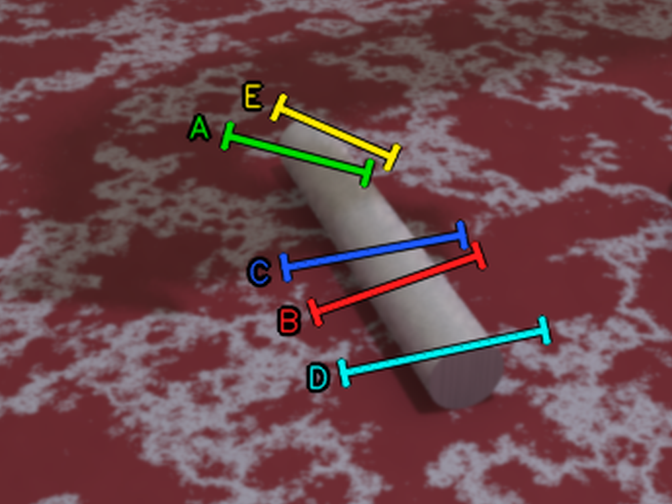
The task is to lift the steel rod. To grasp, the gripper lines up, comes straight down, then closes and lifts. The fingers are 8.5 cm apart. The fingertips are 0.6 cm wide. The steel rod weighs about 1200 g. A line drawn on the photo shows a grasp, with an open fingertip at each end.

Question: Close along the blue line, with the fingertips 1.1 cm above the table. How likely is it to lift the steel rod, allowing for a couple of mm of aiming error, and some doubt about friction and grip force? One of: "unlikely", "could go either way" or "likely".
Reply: likely
